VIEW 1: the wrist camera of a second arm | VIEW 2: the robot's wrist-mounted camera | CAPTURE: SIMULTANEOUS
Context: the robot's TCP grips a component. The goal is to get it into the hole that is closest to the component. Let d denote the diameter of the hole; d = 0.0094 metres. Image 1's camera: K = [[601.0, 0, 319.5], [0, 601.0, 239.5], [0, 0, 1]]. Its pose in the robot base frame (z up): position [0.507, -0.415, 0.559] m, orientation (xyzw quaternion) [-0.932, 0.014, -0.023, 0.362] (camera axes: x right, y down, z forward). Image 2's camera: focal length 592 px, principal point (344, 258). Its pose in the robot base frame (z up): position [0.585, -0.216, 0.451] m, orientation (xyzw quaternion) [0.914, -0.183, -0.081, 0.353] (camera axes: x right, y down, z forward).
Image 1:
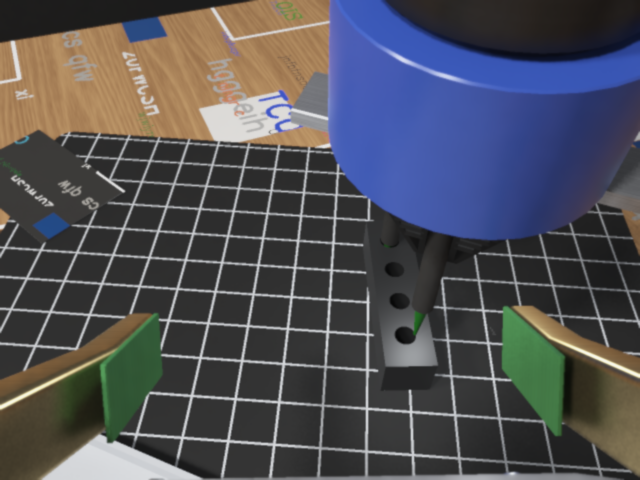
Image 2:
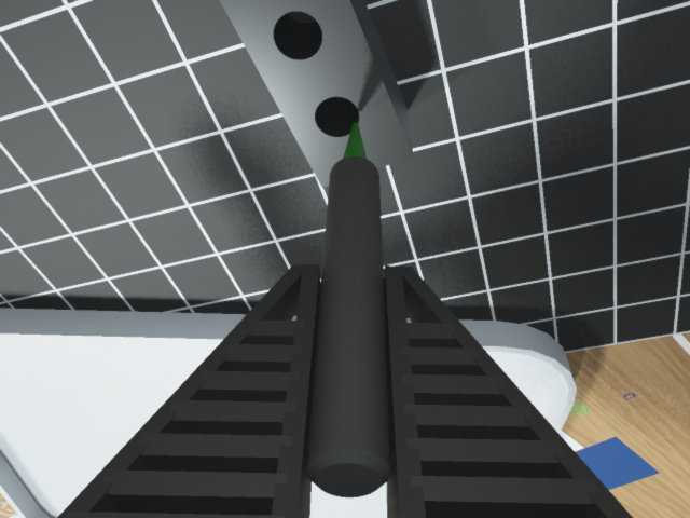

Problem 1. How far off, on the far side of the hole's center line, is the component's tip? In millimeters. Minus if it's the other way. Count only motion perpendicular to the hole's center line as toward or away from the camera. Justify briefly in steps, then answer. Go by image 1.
Image 1: tip at (414, 334), hole at (405, 335)
Image 2: tip at (355, 125), hole at (337, 117)
Let g be the gap along the axis, d the offset away from image 1's camera, and s the offset to the right in image 1
s ≈ 3.9 mm
In image 1 it looks 1.5 mm out along the axis: 0.57 g + 0.82 d - 0.01 s = 1.5
In image 2 it looks 1.3 mm out along the axis: 0.49 g - 0.87 d - 0.1 s = 1.3
Solving: g = 3.0 mm, d = -0.2 mm
Final answer: -0.2

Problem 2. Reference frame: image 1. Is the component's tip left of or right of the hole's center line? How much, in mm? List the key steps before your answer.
Tip at (414, 334), hole at (405, 335)
Gap along the axis ≈ 3.1 mm
Pushed straight in, it lands at (413, 338)
Its miss has a component of 9.1 px right
Scale that way ≈ 2.34 px/mm
Offset = 9.1 / 2.34 = 3.9 mm
Final answer: 3.9 mm right

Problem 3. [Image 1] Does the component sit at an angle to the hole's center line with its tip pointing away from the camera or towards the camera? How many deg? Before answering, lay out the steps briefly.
If it were straight, the component would be seen about 35° from end-on
It's seen about 37° from end-on
Its tail end leans 37 - 35 = 2° away from the camera, so its tip points towards the camera
Final answer: 2° towards

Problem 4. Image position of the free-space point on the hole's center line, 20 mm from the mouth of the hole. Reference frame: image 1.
(411, 308)

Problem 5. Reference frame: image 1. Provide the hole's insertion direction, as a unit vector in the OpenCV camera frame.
[-0.03, 0.67, 0.74]

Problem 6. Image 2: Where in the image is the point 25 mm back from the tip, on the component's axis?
(354, 193)

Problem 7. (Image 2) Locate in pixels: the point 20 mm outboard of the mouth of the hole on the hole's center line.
(333, 171)

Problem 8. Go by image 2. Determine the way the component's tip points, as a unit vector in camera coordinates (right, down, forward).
[0.02, -0.65, 0.76]

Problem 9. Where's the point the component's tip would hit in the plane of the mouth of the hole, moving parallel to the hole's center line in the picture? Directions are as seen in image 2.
(355, 117)

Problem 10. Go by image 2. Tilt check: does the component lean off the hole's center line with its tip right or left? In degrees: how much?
0°
